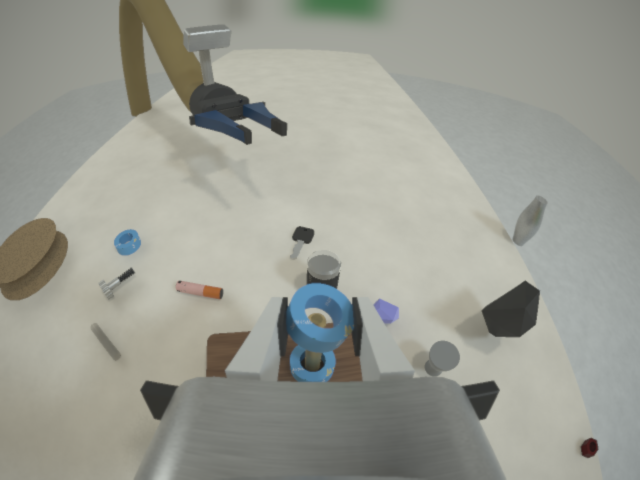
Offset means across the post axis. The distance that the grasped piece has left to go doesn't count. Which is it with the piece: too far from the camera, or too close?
Too close to the camera, 10.2 mm.
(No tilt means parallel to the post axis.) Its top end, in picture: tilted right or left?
right
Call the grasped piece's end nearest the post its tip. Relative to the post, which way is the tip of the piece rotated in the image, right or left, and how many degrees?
Left, 15 degrees
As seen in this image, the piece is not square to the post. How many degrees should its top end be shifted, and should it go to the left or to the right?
15 degrees, to the left
